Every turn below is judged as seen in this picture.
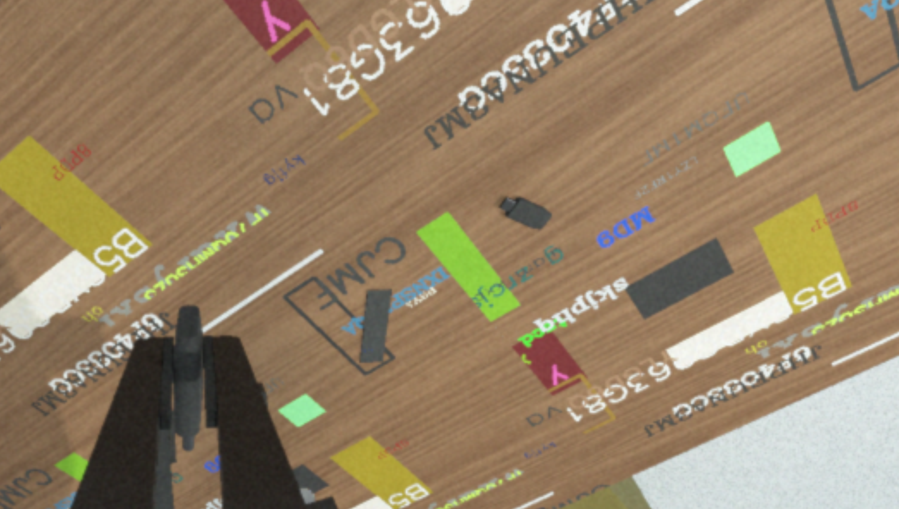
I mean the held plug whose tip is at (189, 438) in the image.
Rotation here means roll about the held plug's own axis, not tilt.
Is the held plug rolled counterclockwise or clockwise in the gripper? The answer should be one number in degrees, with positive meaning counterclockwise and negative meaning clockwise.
-4

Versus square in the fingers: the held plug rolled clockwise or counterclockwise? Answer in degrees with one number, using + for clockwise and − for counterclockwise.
4

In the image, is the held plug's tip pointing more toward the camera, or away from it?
away
